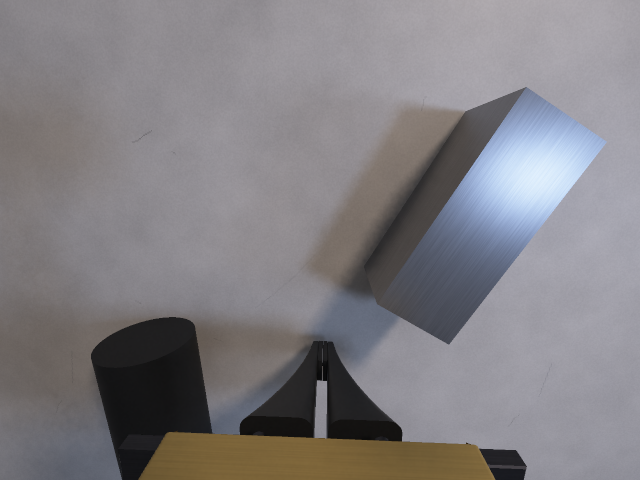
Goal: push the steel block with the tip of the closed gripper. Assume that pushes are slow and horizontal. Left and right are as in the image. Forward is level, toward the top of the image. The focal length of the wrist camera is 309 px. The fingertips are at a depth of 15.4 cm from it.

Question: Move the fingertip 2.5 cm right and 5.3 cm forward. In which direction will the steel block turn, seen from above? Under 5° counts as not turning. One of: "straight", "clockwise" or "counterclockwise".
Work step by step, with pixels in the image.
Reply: The push goes from (322, 350) to (378, 247).
In the image, it goes mostly up.
The center of mass is at (457, 218). Projected to the push's height, it's at (443, 212).
The push's line passes left of the center of mass.
Pushing up, left of the center of mass, turns it clockwise.
Answer: clockwise

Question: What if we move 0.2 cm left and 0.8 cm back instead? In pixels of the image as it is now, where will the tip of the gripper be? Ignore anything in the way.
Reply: (318, 364)
